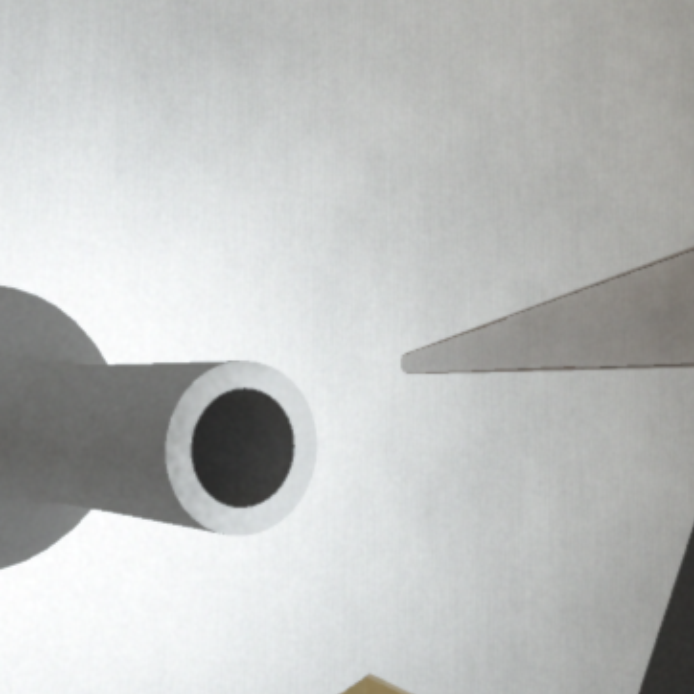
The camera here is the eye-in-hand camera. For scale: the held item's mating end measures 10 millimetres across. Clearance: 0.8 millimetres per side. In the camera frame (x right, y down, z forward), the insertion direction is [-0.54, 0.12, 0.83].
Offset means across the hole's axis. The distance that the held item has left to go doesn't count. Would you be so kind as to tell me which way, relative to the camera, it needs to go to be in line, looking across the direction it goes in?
Toward the camera
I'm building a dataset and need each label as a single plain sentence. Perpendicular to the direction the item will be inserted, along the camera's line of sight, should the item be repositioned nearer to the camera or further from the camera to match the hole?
It should be repositioned nearer to the camera.
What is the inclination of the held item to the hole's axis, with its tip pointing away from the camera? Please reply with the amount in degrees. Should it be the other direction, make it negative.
-1
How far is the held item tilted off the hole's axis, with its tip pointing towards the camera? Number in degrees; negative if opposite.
1
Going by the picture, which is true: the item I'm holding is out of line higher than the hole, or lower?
higher
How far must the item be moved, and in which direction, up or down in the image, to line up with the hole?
8.4 mm down
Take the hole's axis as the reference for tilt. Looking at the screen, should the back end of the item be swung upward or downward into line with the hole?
downward
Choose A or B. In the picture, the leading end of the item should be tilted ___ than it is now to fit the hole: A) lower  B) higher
B
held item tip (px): [408, 363]
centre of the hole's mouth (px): [243, 447]
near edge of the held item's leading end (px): [400, 363]
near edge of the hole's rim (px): [190, 447]
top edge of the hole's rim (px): [246, 387]
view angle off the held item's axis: 37 degrees
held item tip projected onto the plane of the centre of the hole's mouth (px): [324, 365]
